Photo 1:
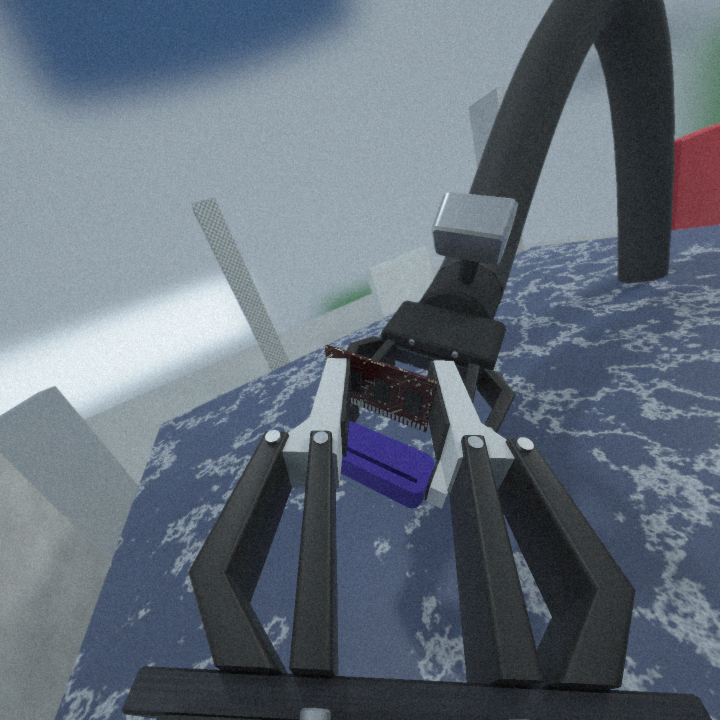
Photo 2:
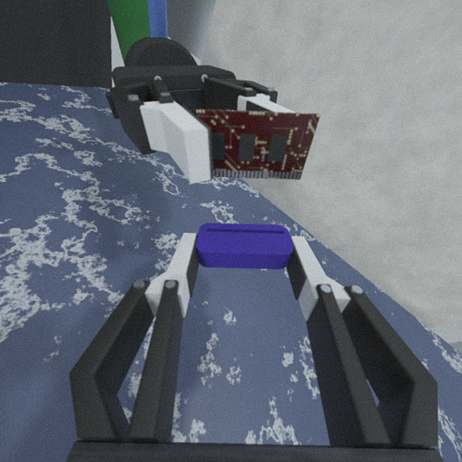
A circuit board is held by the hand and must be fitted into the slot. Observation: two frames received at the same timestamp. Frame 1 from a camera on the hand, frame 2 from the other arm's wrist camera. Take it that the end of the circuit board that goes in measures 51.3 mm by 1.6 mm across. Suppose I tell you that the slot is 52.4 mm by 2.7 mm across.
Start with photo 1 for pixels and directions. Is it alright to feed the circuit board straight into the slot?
Yes. It's lined up and straight, so push it straight in.
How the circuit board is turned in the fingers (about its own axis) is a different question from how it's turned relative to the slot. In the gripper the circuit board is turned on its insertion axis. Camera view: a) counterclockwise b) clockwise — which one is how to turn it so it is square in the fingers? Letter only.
a
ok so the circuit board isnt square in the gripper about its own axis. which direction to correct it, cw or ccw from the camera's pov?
ccw
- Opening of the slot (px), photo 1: [372, 460]
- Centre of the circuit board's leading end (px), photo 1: [374, 411]
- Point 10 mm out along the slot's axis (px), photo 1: [373, 449]
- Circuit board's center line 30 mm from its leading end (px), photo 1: [376, 361]
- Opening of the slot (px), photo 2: [245, 231]
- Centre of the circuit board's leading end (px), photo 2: [251, 177]
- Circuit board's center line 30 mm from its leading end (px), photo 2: [258, 112]
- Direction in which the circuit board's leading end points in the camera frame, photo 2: [-0.03, 0.70, 0.71]
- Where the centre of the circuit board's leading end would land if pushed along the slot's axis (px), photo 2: [245, 231]
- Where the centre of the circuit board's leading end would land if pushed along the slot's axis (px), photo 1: [372, 460]
